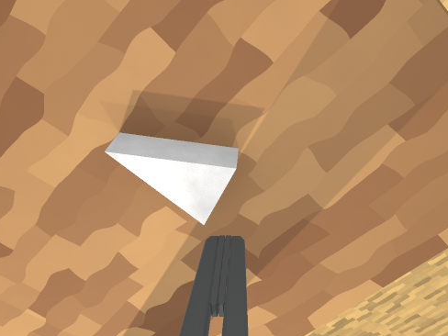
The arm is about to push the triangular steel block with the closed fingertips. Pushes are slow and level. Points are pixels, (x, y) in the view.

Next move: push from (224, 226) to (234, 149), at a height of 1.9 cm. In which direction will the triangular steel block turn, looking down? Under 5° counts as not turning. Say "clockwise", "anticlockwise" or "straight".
anticlockwise
